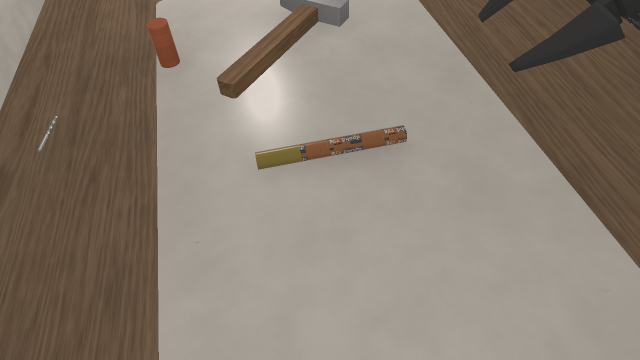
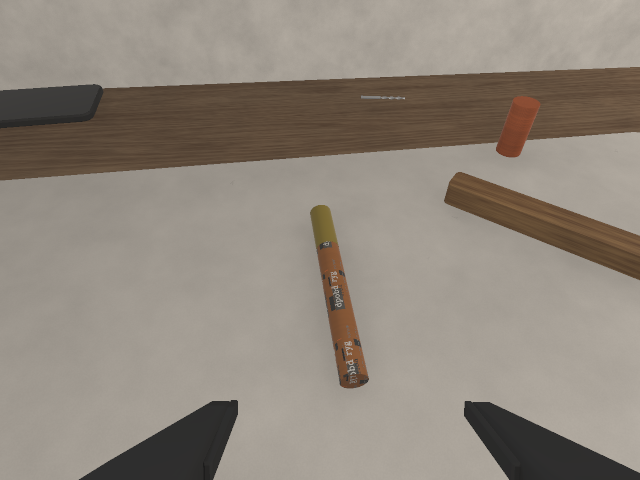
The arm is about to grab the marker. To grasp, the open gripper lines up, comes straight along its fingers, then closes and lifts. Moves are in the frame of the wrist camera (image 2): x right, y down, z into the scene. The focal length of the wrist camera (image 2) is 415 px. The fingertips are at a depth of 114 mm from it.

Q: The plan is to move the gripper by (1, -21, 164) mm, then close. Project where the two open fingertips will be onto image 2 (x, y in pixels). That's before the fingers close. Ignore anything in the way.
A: (287, 276) and (380, 277)

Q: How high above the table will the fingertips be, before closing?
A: 7 mm

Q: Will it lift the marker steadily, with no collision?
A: Yes.

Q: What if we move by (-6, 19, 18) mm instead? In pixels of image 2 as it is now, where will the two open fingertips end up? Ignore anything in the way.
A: (231, 444) and (426, 444)

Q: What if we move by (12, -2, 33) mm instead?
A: (289, 364) and (464, 365)

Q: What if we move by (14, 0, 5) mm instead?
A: (290, 400) and (506, 401)
